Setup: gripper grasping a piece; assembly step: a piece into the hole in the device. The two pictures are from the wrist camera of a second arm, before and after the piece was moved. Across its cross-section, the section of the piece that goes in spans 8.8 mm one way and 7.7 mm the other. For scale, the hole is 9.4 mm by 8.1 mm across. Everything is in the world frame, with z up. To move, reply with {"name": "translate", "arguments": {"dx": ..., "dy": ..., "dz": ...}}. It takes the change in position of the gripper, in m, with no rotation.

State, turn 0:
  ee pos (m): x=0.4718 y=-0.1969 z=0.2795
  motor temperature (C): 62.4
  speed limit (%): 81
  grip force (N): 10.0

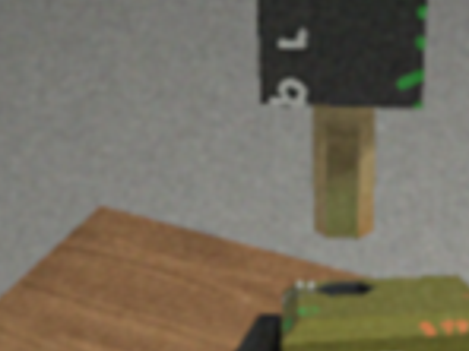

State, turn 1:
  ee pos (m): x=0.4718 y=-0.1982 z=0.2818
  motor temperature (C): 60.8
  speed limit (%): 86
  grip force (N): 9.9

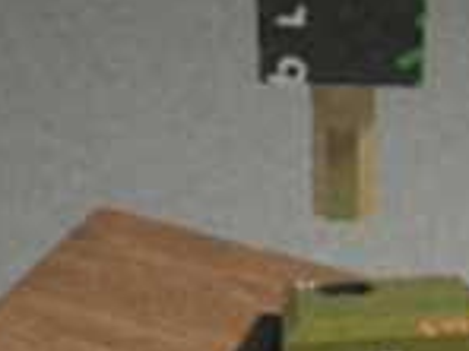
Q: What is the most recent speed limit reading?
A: 86%
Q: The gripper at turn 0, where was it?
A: x=0.4718 y=-0.1969 z=0.2795
